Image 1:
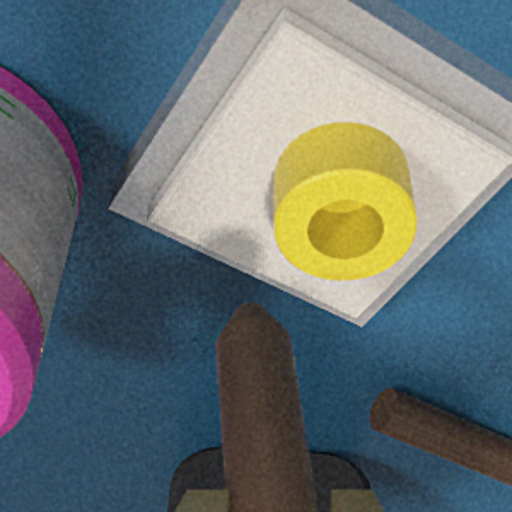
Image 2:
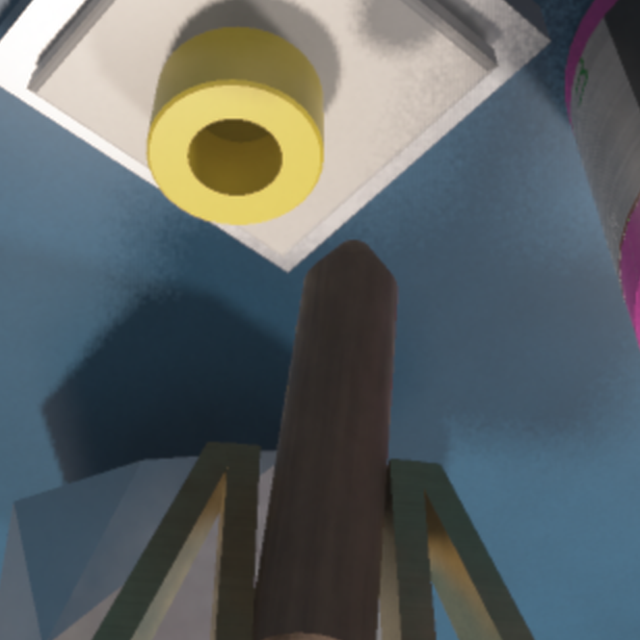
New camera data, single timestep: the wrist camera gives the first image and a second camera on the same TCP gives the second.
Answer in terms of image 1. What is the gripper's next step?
Swing the grasped dowel's tail end 6 degrees left, pivoting on its tip. Shift the grasped dowel 12 mm right. Then slide it straight in.
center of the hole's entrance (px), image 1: [345, 230]
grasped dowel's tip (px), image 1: [249, 312]
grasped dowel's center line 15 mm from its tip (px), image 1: [261, 414]
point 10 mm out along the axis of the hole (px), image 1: [349, 285]
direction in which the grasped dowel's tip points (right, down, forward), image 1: [-0.10, -0.70, 0.71]
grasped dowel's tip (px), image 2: [354, 253]
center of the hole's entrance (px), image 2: [235, 158]
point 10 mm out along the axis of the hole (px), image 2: [229, 220]
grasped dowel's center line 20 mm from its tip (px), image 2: [336, 415]
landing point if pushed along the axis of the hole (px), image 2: [350, 165]
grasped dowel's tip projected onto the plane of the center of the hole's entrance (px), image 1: [252, 235]
